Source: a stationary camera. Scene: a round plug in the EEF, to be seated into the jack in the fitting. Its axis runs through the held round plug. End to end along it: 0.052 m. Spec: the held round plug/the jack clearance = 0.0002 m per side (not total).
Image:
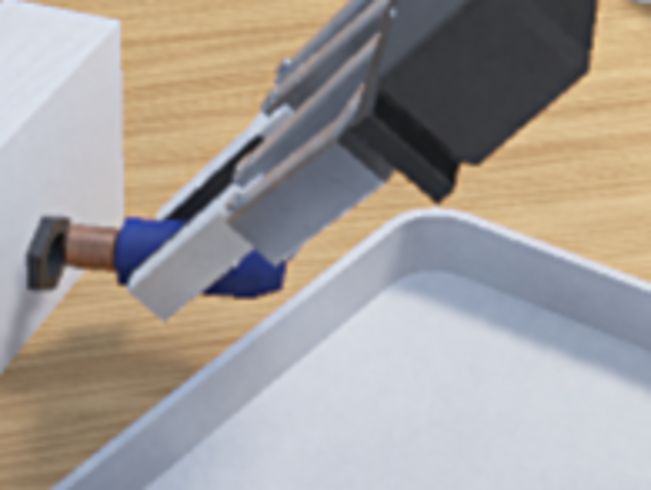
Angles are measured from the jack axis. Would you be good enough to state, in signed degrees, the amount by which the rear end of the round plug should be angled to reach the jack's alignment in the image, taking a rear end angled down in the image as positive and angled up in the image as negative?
+7°

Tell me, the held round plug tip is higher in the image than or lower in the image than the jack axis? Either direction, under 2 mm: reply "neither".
Higher

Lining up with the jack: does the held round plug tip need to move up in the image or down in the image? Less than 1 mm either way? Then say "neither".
Down

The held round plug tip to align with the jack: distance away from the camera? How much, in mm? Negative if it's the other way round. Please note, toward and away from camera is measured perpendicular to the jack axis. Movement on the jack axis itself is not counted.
1.9

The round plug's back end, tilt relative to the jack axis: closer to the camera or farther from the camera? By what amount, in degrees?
Farther, 9°

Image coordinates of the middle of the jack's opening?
[56, 254]

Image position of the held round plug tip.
[65, 245]

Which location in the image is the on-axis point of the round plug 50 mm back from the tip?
[275, 267]

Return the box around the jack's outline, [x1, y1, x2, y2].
[45, 232, 66, 277]

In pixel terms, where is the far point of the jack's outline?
[64, 256]

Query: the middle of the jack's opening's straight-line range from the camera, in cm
58.9 cm

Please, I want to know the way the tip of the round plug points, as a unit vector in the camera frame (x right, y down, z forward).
[-0.99, -0.09, 0.14]

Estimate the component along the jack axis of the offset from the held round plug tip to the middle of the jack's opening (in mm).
2.5 mm

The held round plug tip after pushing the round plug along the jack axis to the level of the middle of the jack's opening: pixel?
[55, 242]

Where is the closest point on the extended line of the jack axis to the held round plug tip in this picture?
[65, 257]

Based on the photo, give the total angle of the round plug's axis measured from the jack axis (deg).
11°
